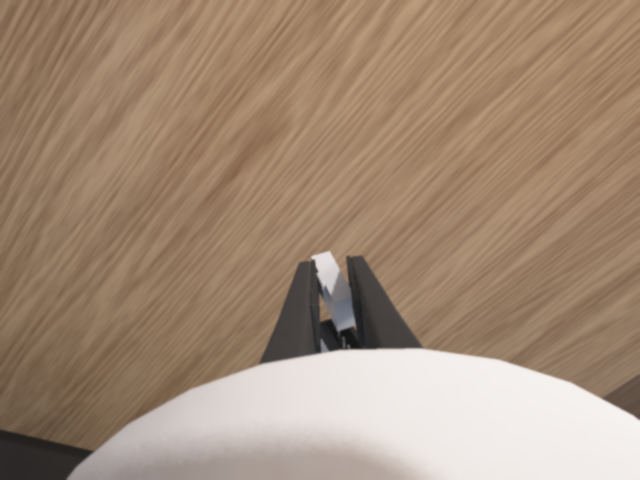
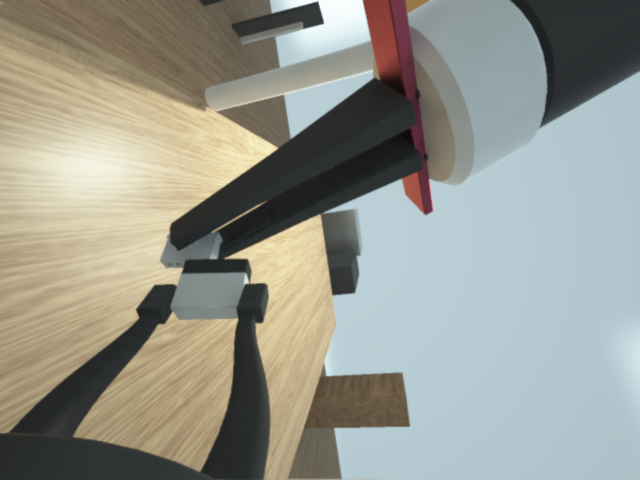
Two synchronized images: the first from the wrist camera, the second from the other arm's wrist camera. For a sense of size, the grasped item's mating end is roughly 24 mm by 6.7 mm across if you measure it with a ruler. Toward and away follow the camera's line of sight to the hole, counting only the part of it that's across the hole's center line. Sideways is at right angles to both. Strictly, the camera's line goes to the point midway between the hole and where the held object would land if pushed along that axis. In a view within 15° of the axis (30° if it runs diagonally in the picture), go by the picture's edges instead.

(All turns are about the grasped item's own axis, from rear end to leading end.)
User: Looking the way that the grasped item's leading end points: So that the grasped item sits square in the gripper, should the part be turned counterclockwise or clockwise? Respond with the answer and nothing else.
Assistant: clockwise
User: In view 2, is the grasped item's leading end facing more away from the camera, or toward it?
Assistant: toward
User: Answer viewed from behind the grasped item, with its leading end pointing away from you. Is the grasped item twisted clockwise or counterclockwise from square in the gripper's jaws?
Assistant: counterclockwise
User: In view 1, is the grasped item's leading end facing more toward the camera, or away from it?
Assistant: away
